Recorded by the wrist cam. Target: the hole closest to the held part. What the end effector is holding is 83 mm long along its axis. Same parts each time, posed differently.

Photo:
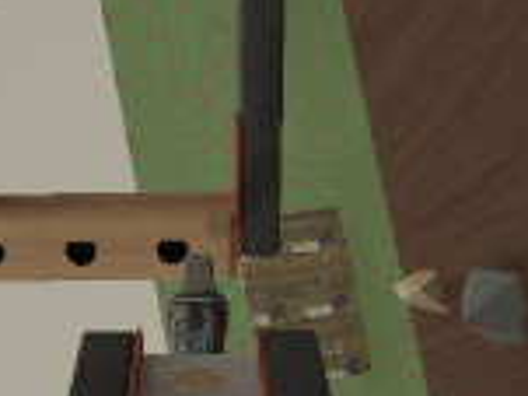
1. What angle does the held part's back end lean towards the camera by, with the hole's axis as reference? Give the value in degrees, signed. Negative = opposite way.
0
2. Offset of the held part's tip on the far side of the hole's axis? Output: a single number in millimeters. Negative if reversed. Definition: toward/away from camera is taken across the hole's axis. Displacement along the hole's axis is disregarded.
-0.8
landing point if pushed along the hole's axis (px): [197, 246]

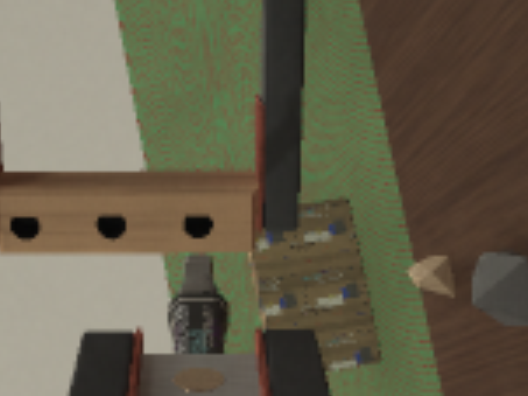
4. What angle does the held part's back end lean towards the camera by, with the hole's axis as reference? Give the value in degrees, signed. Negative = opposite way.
0
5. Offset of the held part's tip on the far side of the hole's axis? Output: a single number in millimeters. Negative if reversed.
0.0
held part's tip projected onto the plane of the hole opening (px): [197, 224]

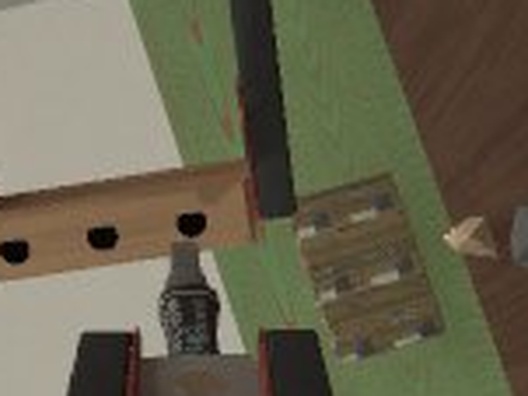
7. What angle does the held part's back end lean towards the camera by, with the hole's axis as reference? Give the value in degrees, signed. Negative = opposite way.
-3
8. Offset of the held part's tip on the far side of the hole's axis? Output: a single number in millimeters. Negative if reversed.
0.9
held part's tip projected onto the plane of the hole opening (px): [183, 226]

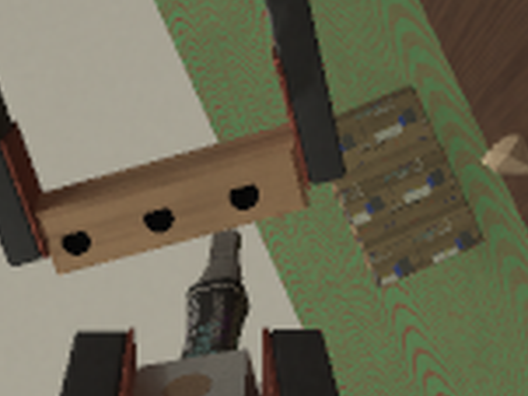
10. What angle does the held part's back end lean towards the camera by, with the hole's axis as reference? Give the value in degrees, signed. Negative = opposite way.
-1
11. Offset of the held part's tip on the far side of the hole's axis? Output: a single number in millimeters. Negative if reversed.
0.4
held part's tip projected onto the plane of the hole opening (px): [223, 200]

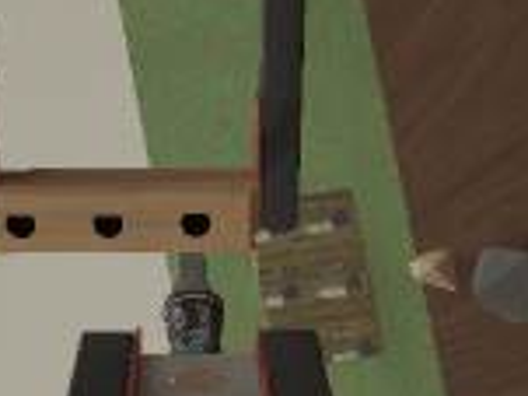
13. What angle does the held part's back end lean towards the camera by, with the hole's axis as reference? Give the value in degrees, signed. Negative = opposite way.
0
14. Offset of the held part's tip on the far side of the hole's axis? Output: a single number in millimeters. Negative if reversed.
0.7
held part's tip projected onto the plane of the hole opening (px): [191, 225]

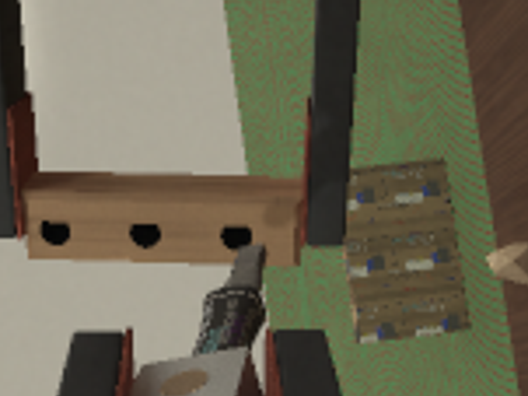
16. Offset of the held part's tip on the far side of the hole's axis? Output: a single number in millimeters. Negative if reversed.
-0.8
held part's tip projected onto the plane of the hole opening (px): [255, 235]

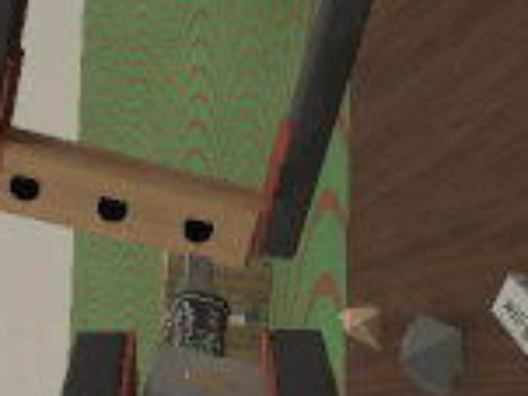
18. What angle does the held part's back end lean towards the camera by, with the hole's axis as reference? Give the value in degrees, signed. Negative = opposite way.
0
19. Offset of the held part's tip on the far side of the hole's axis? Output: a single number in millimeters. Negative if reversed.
-0.1
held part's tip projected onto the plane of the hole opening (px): [197, 228]
